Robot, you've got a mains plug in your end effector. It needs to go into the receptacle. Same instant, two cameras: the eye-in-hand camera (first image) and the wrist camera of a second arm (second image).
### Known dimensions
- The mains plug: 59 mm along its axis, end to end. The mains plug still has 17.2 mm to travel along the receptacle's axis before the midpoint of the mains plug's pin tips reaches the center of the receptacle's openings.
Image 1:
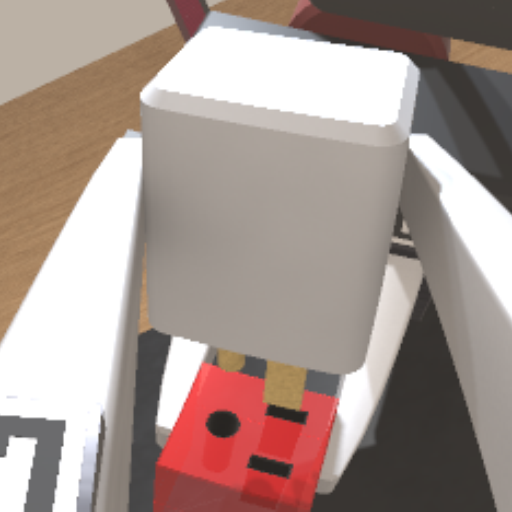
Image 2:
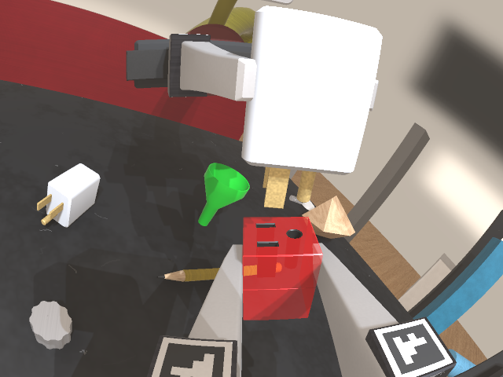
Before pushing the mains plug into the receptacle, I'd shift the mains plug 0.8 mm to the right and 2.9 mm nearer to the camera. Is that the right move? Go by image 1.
Not yet. Swing the mains plug's back end 5 degrees to the right and 5 degrees nearer to the camera, pivoting on its leading end. Then make that move, and slide it straight in.
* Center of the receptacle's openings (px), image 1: (252, 432)
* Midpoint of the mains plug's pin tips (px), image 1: (263, 371)
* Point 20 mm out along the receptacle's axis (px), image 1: (267, 376)
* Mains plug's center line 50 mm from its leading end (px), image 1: (284, 130)
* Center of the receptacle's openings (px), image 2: (279, 234)
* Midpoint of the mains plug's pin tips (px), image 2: (286, 198)
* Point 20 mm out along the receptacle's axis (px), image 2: (283, 187)
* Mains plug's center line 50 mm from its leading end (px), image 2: (311, 49)
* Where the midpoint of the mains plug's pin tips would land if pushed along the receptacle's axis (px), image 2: (283, 238)
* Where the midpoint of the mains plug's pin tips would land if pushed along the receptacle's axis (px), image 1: (251, 419)
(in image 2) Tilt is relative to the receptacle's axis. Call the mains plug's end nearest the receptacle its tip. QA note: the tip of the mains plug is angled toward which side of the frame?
Left
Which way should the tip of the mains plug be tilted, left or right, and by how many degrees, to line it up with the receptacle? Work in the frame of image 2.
Right, 6 degrees
